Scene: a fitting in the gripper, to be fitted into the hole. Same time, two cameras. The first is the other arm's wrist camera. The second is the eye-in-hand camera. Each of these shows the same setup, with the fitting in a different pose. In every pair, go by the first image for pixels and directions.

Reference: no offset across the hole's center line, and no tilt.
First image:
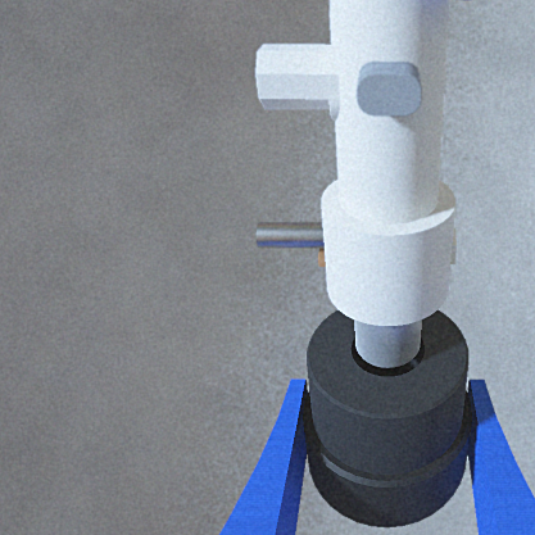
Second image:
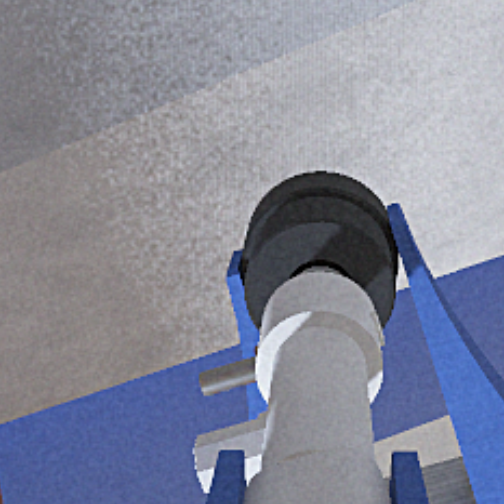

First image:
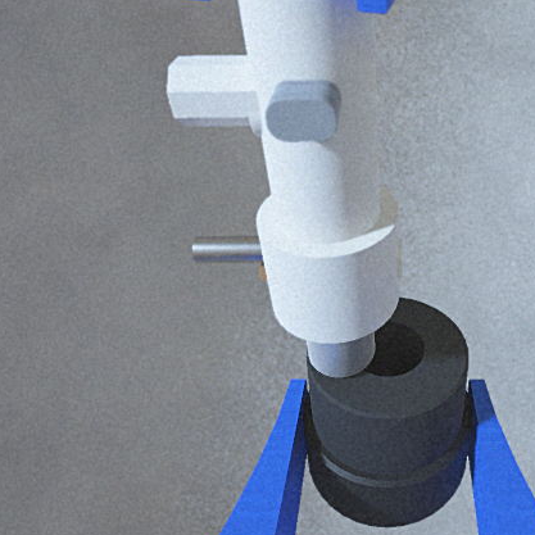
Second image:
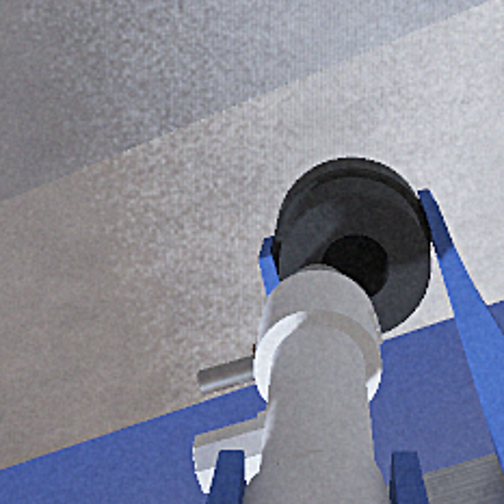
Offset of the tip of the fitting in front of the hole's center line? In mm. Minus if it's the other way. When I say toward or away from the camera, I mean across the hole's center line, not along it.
1.3
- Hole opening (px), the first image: (388, 347)

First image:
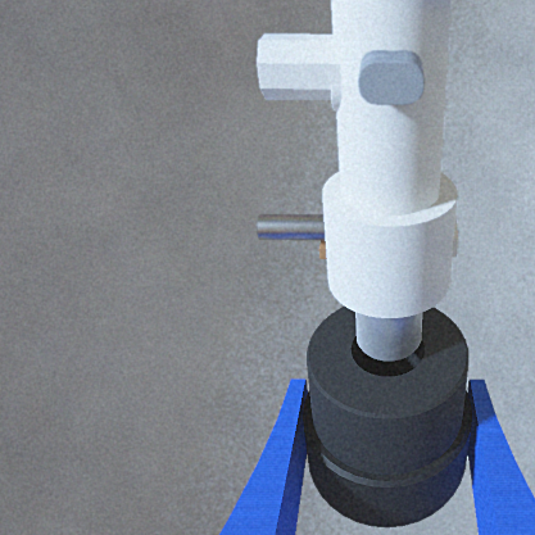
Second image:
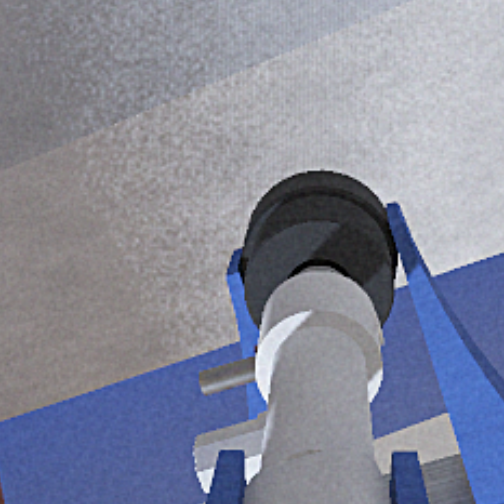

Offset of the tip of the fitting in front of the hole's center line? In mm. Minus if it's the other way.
-0.3
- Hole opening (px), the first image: (388, 347)

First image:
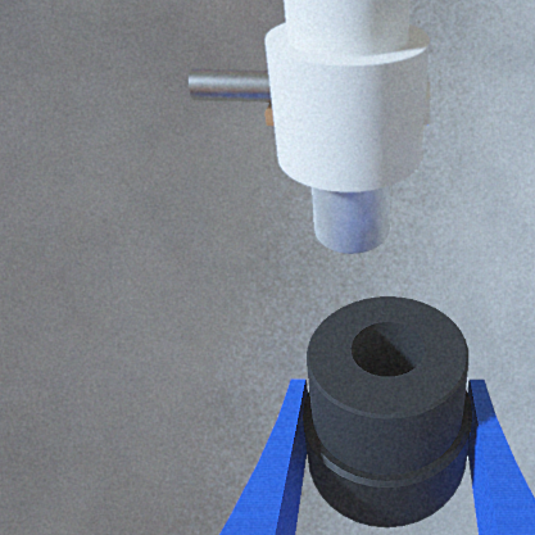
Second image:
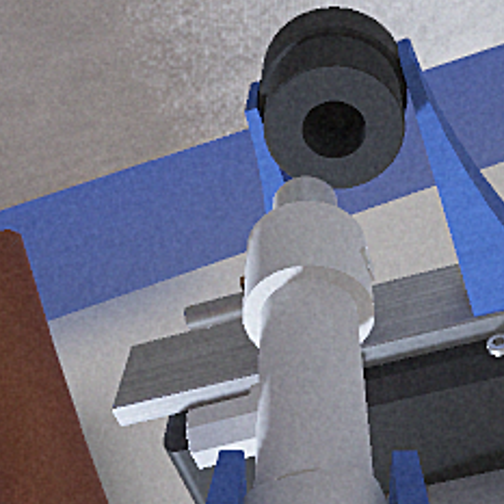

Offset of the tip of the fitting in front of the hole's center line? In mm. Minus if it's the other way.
-0.2
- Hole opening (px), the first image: (388, 347)

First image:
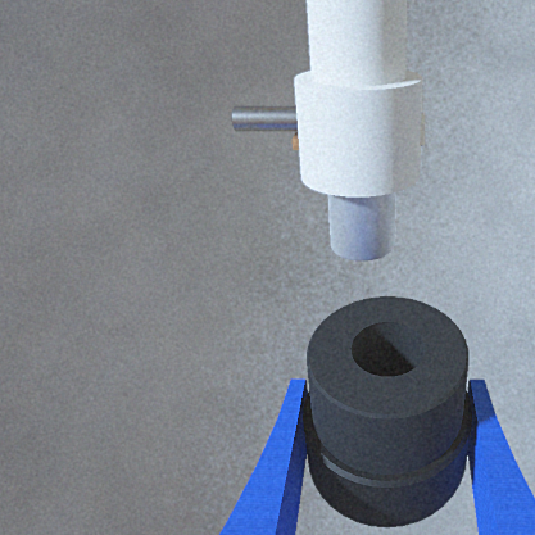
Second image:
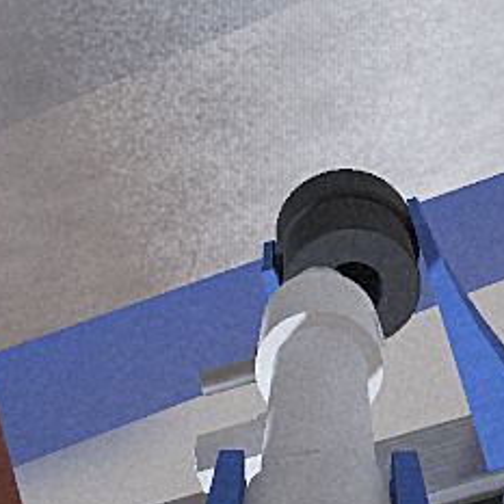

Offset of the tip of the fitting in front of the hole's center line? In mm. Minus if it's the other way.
-8.2
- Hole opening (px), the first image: (388, 347)

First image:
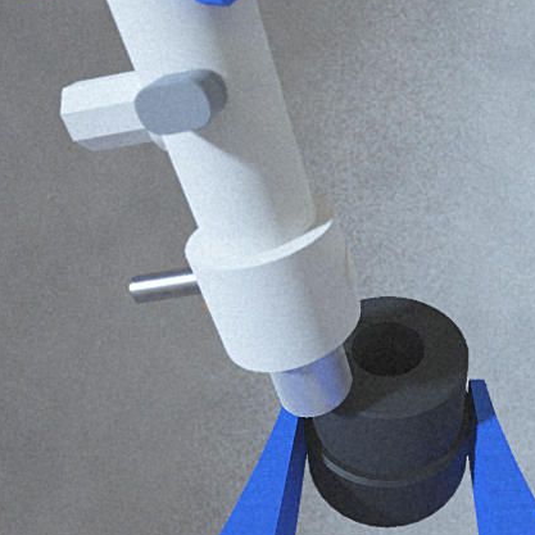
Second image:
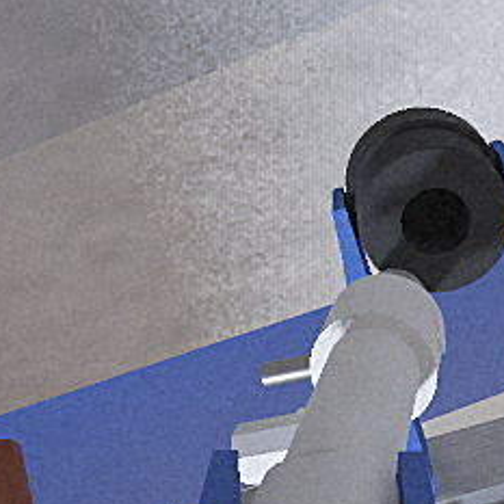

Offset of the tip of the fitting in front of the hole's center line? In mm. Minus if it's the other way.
8.5
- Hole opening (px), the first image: (388, 347)
